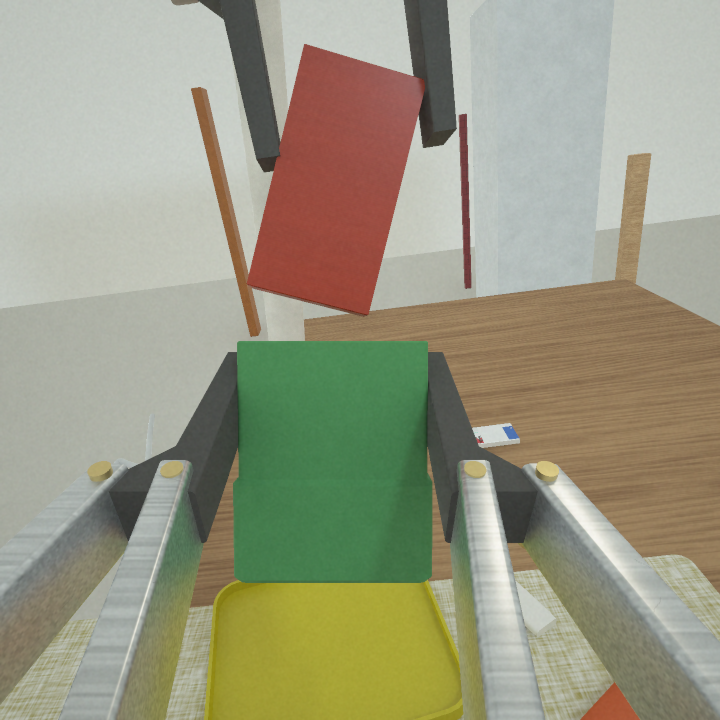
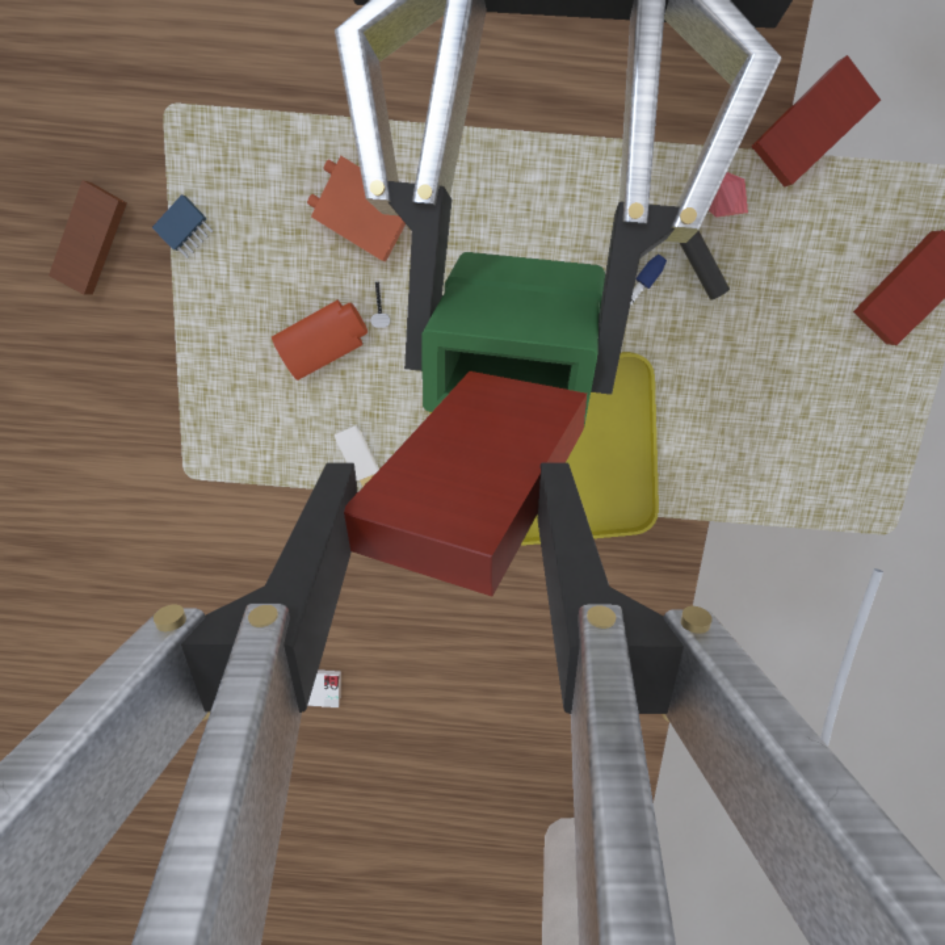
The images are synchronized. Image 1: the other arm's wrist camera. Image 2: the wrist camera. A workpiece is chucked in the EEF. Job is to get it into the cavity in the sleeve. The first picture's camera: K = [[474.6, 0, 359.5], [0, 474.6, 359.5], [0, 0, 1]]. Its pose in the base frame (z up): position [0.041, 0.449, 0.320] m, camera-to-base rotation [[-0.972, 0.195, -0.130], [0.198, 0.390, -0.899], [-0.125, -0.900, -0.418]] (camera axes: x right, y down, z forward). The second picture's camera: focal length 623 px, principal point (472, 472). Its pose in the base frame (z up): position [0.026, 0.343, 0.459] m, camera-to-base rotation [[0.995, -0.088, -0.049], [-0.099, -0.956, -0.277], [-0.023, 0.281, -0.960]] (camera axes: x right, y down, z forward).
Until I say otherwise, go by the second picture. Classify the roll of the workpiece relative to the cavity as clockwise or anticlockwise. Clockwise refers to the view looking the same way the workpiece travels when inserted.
anticlockwise

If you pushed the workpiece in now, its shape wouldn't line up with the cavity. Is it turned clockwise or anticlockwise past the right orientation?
It's turned anticlockwise past it.

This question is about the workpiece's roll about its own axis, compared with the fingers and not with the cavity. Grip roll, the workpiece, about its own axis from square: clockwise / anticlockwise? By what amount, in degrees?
anticlockwise, 1.3 degrees

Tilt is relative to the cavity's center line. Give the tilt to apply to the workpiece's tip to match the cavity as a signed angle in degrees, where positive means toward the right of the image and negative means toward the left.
-13.9°

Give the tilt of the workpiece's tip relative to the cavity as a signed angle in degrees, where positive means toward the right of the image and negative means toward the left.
+13.9°

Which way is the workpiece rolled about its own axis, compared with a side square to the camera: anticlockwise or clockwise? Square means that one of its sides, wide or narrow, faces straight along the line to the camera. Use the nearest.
anticlockwise

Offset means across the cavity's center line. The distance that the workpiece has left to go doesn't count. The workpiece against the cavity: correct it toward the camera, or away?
away

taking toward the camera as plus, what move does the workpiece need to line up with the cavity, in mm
-3.0 mm
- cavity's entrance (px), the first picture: (335, 340)
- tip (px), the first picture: (308, 301)
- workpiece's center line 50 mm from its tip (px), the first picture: (349, 136)
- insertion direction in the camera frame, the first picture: [0.00, 1.00, 0.04]
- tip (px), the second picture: (526, 399)
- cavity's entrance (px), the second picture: (505, 382)
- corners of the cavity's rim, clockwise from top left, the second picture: (443, 352), (571, 368), (564, 411), (443, 396)
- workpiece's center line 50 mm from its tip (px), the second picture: (452, 501)
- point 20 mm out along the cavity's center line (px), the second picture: (495, 417)
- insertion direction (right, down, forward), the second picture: [0.17, -0.61, 0.77]
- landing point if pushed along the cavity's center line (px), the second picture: (530, 379)
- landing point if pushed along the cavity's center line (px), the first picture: (308, 340)
